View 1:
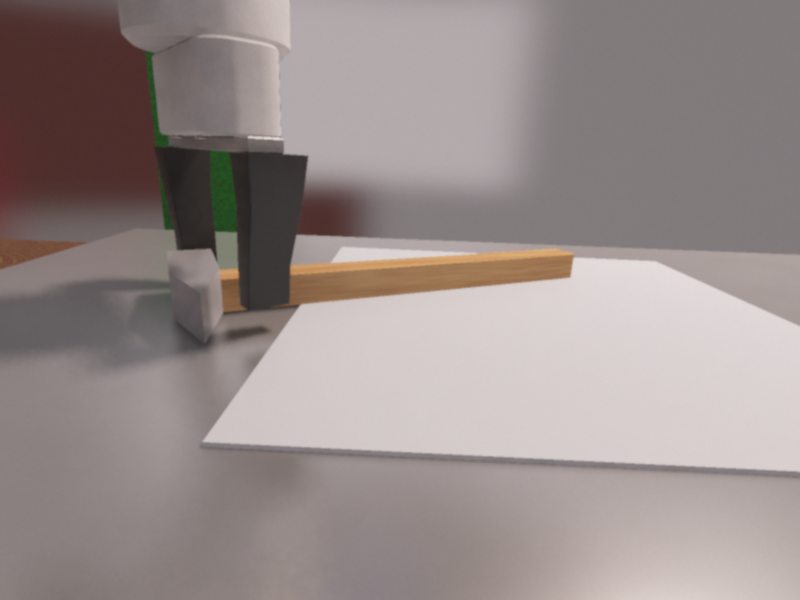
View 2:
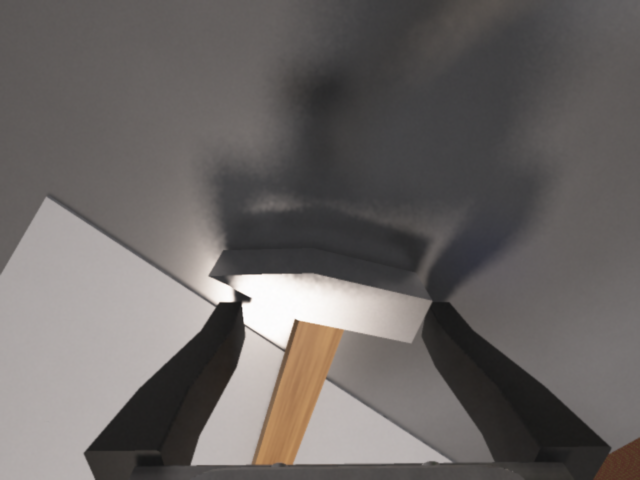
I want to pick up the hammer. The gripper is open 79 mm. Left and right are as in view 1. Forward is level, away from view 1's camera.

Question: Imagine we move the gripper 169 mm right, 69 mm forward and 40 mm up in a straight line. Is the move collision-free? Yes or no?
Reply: Yes
